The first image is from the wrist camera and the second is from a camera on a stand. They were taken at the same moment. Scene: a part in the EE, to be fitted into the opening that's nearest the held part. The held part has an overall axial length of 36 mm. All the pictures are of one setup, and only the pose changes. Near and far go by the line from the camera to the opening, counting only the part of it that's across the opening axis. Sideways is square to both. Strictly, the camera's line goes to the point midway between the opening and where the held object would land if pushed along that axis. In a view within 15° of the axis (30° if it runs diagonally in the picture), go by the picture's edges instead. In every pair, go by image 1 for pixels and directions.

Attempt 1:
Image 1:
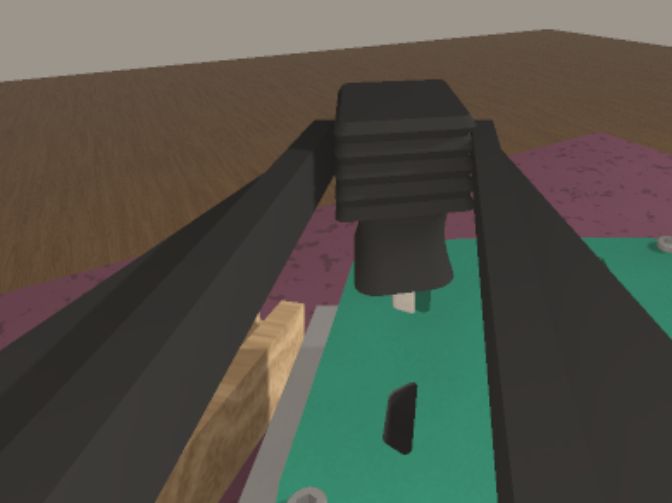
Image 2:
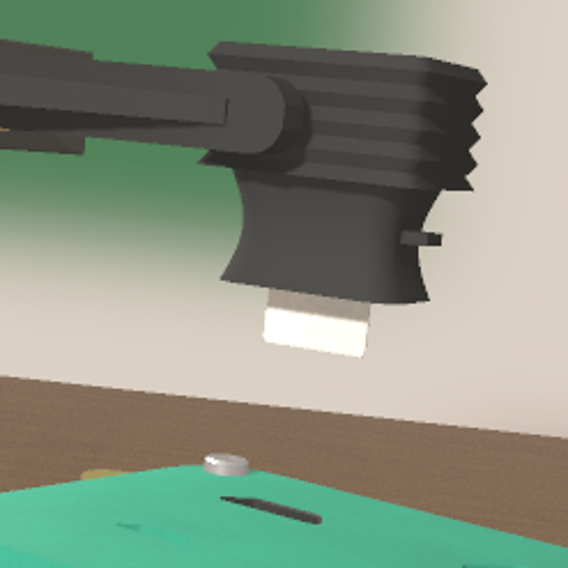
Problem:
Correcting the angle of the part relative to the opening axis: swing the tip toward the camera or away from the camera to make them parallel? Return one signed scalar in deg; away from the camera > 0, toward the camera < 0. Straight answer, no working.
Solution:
0
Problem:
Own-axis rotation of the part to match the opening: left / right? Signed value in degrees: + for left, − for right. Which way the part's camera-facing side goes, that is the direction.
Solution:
11
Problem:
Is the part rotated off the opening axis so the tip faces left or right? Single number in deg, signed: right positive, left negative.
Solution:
0
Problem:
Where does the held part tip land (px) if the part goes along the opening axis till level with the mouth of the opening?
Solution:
(401, 399)

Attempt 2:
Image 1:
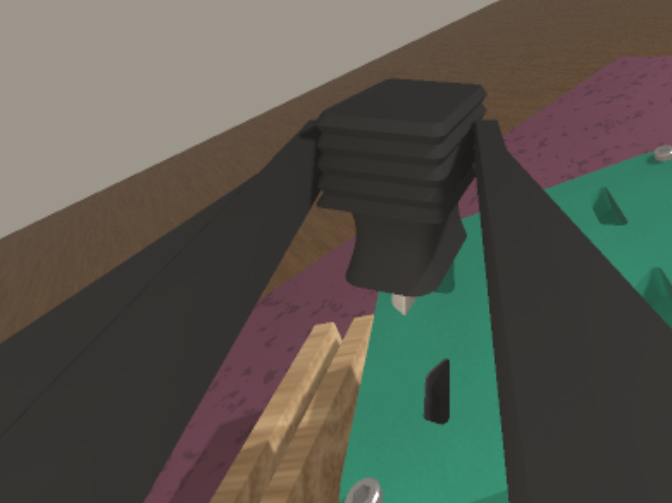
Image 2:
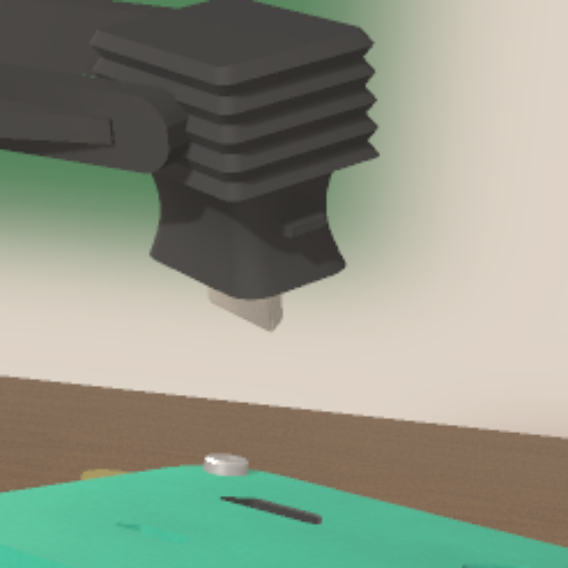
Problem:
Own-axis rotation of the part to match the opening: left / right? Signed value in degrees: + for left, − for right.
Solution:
-17
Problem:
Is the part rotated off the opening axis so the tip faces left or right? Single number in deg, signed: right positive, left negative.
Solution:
-20
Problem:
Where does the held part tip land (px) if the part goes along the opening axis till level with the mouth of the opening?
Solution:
(456, 403)
